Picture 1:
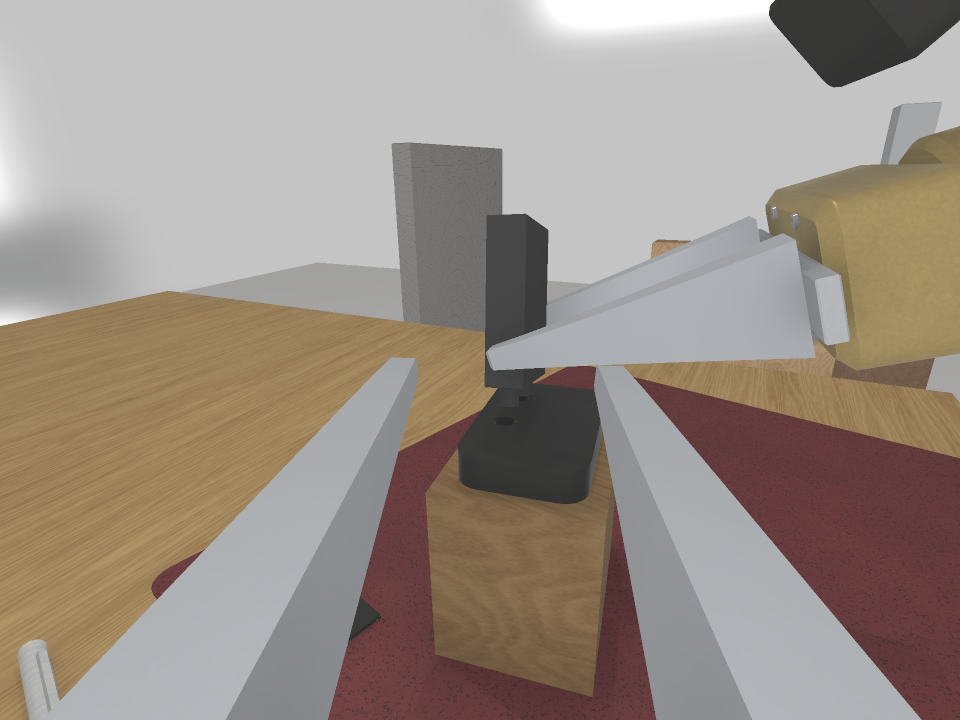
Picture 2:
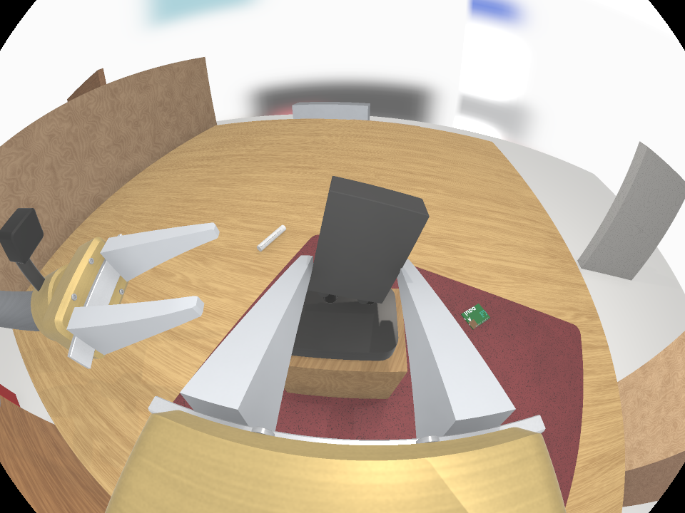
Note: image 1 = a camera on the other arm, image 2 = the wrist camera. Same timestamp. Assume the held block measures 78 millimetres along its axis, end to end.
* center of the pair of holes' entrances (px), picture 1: [512, 408]
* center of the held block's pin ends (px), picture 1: [516, 400]
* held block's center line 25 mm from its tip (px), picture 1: [518, 345]
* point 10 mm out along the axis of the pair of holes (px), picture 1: [512, 388]
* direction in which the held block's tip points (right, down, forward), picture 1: [-0.01, 0.99, 0.12]
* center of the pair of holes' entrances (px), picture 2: [349, 298]
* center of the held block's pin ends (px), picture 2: [343, 296]
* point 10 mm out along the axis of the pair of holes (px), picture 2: [349, 289]
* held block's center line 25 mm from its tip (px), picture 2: [352, 271]
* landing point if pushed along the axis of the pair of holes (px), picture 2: [343, 301]
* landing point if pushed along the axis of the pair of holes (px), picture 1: [516, 412]

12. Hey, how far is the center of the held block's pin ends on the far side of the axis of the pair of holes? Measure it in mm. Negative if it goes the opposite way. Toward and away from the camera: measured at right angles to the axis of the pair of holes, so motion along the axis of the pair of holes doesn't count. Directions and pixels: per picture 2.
-2.9

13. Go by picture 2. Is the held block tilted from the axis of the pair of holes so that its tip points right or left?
left

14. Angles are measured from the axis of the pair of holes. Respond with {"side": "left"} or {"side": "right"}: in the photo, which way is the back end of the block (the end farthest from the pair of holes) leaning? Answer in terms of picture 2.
{"side": "right"}

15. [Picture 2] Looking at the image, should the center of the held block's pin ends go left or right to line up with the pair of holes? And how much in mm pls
4.5 mm right

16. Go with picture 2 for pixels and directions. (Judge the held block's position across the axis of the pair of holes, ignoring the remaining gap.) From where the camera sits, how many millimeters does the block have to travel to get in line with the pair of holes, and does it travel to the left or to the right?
4.5 mm, to the right

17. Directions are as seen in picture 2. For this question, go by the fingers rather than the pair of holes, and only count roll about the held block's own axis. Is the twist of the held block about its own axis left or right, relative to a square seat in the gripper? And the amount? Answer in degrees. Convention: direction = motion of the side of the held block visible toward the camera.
0.3° right

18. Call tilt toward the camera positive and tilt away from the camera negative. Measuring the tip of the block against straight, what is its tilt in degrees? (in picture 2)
+2.0°
